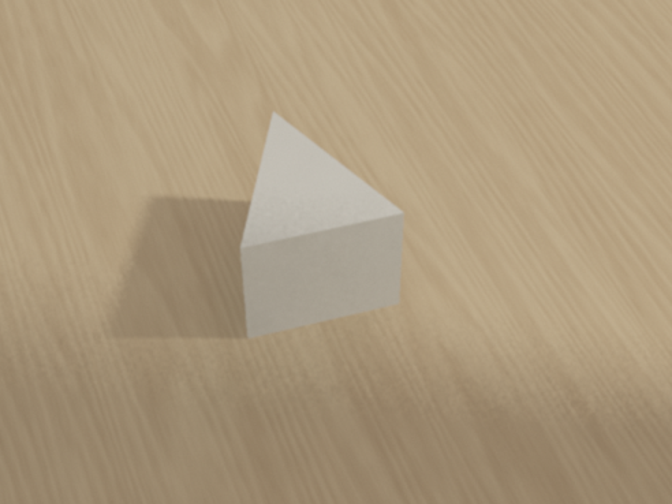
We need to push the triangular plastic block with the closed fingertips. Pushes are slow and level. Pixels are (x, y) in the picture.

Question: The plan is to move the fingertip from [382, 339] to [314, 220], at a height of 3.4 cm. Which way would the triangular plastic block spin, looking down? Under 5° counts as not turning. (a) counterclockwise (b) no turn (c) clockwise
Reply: b
